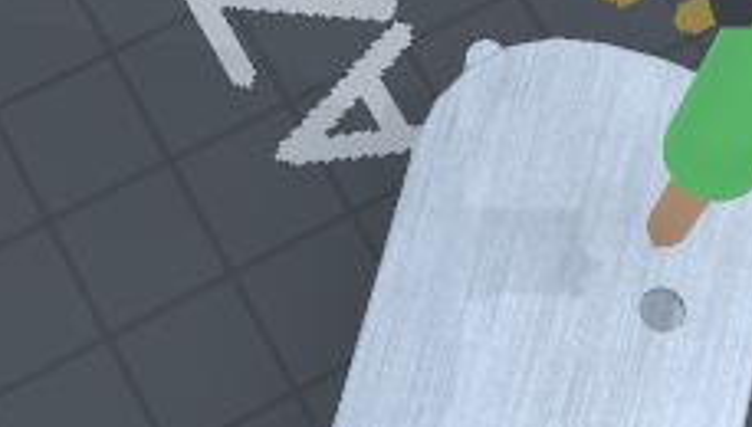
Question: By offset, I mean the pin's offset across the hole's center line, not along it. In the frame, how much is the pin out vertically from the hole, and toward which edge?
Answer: 5 mm, toward the top edge

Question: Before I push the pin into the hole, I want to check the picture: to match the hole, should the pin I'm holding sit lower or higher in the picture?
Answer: lower

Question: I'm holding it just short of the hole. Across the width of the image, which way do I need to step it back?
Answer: To the right.

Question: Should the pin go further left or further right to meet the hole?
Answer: right
